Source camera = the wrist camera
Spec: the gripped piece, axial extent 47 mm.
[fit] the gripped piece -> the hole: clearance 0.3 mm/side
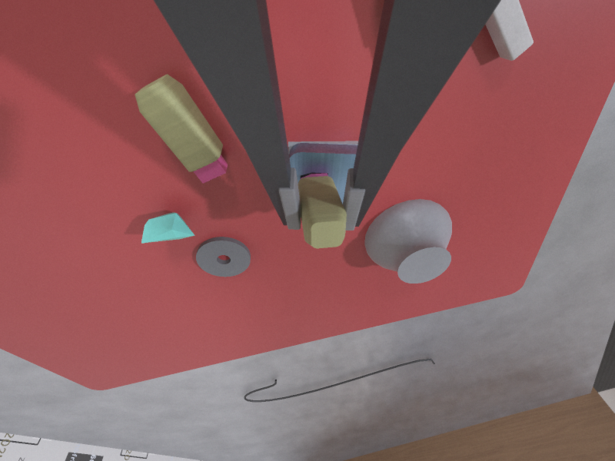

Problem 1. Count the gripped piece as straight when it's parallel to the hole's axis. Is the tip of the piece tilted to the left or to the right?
The tip is tilted to the left.
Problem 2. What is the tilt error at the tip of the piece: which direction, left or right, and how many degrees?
Left, 6.5°
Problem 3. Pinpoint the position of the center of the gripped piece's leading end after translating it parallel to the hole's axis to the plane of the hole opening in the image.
[313, 183]
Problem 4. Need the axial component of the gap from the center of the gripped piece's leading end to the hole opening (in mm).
1.5 mm
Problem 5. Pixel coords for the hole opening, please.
[313, 184]
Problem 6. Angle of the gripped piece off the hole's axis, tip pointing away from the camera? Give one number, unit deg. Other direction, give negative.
4.6
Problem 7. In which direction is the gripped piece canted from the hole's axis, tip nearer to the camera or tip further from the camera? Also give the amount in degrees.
Further, 4.6 deg
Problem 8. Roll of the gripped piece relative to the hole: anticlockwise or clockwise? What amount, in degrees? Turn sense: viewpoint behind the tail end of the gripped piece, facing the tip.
Anticlockwise, 3.2 deg
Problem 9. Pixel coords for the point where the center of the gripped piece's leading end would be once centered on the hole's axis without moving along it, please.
[313, 185]
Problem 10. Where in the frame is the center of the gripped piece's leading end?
[313, 185]
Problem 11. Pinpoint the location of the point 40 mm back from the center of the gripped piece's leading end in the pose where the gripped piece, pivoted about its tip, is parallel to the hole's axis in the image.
[314, 232]
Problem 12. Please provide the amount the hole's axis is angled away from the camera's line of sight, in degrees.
31.4 deg
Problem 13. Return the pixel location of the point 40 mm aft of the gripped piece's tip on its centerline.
[324, 225]
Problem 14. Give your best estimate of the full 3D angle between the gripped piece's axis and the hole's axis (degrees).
8.0 deg
